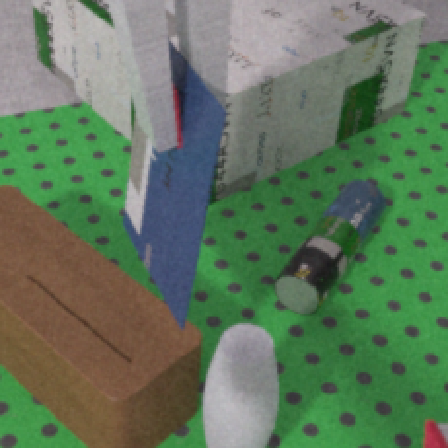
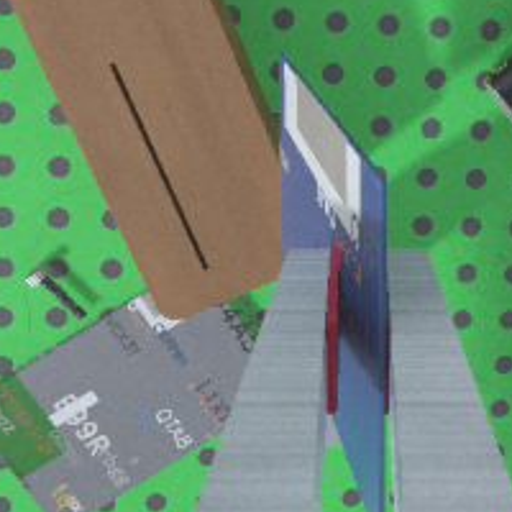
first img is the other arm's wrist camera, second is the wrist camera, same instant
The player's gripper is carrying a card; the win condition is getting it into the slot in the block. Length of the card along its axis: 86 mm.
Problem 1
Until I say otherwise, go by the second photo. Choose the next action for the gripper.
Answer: Swing the card's tail end 6.2° to the left, pivoting on its tip. Roll it 20.9° anticlockwise, as seen from its tail end. Move the card 0.0277 m to the left and 0.0041 m away from the viewer. Then slide it straight in.
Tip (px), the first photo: x=151, y=274
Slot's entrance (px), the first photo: x=77, y=316
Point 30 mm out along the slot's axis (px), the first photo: x=72, y=253
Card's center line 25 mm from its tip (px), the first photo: x=159, y=220
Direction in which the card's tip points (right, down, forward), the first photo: [-0.14, 0.76, 0.64]
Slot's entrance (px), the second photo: x=160, y=169
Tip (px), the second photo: x=282, y=168
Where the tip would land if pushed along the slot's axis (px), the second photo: x=281, y=157
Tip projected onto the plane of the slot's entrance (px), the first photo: x=151, y=290
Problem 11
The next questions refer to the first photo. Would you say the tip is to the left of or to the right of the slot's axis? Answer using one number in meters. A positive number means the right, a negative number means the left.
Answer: 0.0259
